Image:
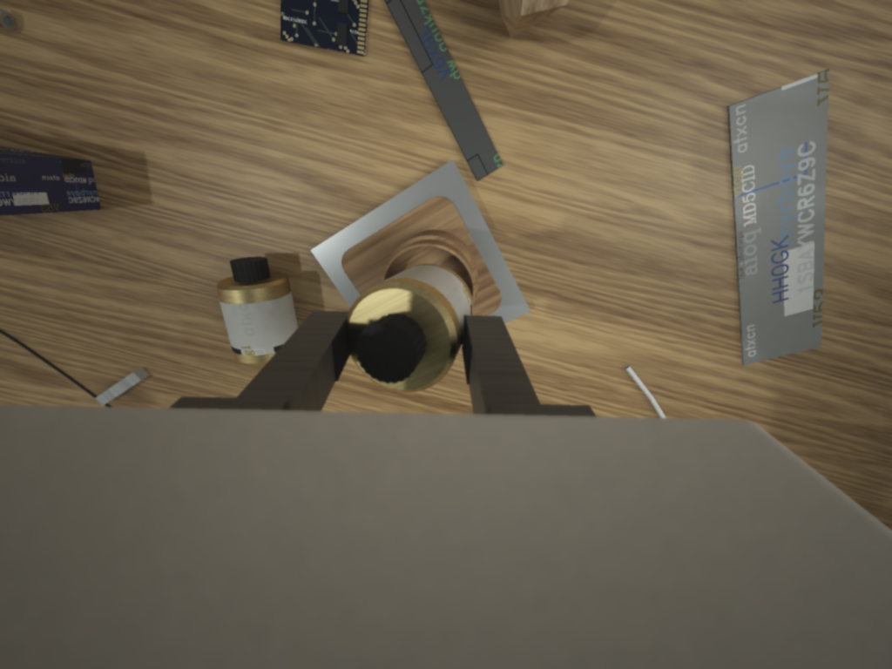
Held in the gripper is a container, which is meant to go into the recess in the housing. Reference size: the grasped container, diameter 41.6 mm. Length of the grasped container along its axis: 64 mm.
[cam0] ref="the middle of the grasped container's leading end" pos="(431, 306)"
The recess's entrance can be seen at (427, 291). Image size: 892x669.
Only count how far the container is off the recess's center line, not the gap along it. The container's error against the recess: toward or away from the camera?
Away
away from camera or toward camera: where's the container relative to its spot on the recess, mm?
away from camera, 1.0 mm
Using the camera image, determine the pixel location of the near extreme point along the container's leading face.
(443, 270)
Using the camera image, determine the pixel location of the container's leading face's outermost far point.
(419, 340)
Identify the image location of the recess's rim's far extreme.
(414, 331)
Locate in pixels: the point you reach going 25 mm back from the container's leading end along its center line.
(417, 320)
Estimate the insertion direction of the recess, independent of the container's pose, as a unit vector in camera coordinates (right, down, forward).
[0.05, -0.38, 0.92]
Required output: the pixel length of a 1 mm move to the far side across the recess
1.8
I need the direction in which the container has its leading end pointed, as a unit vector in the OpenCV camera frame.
[0.19, -0.31, 0.93]
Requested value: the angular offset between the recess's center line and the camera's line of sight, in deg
17
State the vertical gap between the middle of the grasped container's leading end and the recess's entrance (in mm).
17.9
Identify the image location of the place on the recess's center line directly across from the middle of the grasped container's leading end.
(424, 301)
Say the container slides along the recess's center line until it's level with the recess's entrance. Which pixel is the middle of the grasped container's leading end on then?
(434, 296)
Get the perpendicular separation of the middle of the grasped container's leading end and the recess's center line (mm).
4.0
